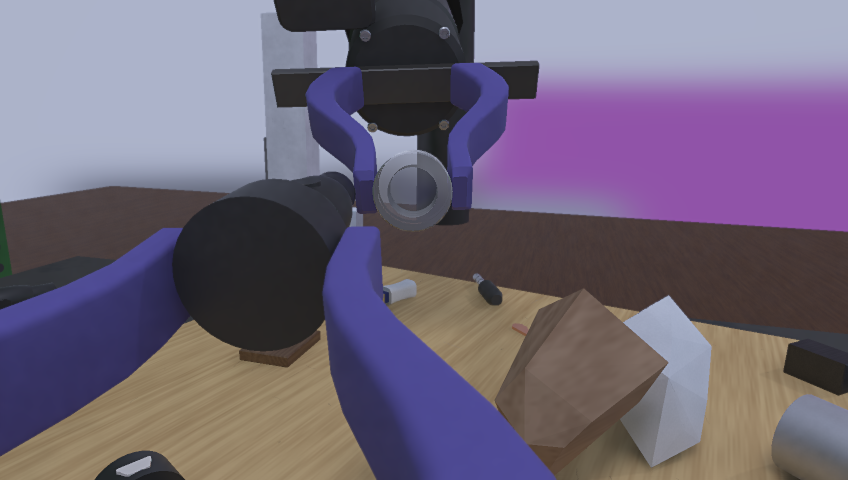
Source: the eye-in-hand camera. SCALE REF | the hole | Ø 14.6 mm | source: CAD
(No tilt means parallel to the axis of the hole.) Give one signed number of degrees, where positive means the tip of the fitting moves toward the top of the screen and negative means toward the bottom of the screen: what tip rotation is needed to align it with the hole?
-6

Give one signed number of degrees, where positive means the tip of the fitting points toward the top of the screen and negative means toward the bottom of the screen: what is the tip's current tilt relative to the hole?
6

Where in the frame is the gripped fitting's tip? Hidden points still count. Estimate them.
[333, 193]

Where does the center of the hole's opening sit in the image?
[412, 192]

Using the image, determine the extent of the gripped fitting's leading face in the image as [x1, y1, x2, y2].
[312, 172, 354, 213]

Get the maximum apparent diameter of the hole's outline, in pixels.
50 px

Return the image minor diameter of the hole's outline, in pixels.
50 px

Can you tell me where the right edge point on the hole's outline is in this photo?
[437, 192]

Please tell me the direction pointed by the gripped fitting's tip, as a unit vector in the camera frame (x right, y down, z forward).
[0.05, -0.30, 0.95]

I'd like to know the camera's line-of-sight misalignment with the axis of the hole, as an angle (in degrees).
6°

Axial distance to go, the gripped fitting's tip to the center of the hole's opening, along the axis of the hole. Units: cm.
Unclear when looking along the axis: probably 0 to 0.9 cm. A side view would help.

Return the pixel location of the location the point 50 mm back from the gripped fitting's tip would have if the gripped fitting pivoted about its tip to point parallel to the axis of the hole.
[291, 220]

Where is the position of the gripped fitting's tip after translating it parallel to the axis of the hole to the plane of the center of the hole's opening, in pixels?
[335, 192]

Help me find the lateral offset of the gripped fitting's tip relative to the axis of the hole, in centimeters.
2.2 cm
